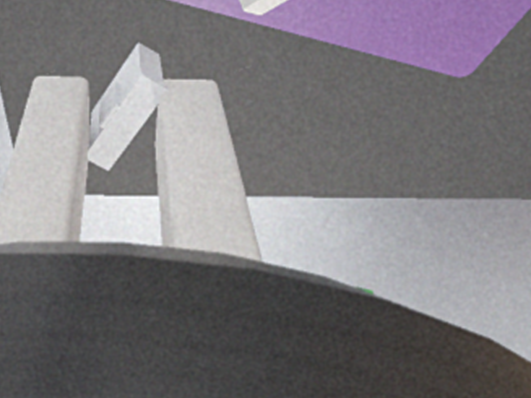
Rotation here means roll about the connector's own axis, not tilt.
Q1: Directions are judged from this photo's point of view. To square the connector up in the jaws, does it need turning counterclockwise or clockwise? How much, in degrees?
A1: 30 deg counterclockwise
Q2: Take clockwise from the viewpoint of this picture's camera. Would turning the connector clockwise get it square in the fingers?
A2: No
